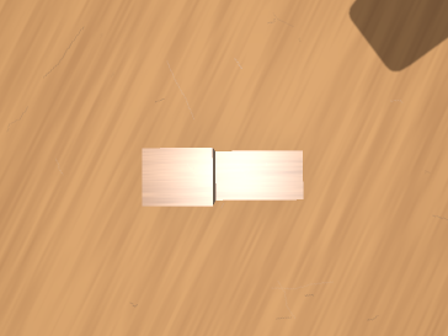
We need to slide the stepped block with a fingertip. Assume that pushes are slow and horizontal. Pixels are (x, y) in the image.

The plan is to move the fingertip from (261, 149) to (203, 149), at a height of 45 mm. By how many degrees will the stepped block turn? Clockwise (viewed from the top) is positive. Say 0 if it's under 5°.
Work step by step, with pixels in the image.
In the image, it goes mostly left.
The center of mass is at (201, 176).
The push's line passes above the center of mass.
Pushing left, above the center of mass, turns it counterclockwise.
Answer: -15
